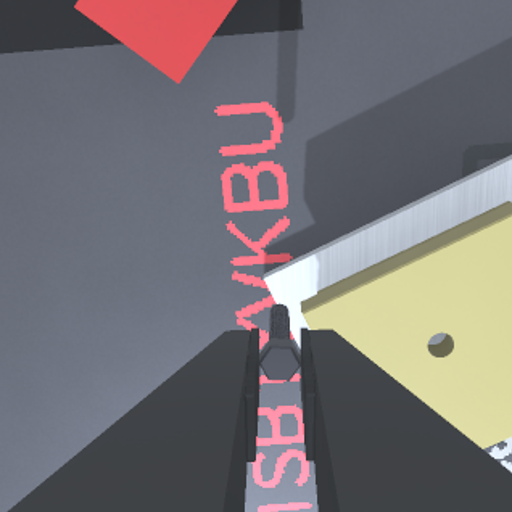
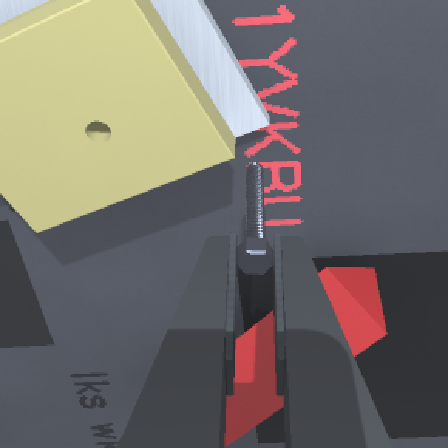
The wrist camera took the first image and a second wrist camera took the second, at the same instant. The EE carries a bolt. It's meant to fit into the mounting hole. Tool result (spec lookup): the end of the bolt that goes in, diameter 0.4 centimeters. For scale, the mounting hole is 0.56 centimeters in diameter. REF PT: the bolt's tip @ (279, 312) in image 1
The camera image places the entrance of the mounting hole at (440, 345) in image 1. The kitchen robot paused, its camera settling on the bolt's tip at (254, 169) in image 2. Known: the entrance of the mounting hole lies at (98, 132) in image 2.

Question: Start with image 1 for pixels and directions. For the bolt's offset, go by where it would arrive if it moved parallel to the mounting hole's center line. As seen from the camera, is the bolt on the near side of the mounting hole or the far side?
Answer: near
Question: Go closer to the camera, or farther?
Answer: Farther.
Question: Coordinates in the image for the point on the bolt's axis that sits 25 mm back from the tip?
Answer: (279, 358)
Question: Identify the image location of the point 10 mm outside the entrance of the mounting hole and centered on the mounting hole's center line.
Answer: (451, 363)
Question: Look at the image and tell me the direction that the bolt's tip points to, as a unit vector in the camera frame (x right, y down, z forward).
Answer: [-0.02, -0.35, 0.94]
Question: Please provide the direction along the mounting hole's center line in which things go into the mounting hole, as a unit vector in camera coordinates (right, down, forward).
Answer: [-0.02, -0.35, 0.94]
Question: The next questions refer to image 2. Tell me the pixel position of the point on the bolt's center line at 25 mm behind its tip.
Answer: (254, 252)
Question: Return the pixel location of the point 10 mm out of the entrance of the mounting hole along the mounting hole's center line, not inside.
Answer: (89, 161)
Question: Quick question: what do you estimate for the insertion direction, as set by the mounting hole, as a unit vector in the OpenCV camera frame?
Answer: [0.00, -0.58, 0.81]
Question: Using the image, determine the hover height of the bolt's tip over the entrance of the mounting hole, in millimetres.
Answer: 2.5 mm
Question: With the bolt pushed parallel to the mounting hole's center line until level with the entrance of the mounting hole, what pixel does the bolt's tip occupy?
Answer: (254, 162)
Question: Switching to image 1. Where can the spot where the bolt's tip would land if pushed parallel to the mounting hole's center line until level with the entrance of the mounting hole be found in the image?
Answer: (279, 309)
